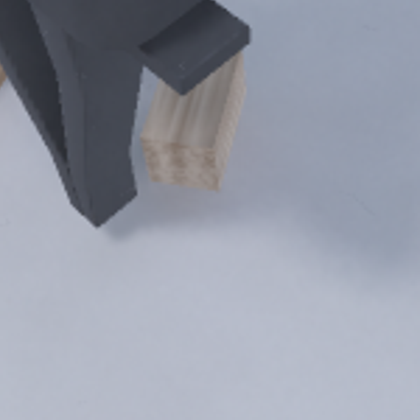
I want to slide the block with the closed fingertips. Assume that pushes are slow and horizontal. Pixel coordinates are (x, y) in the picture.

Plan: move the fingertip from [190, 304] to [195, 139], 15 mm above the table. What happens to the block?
It slides along with almost no turn.
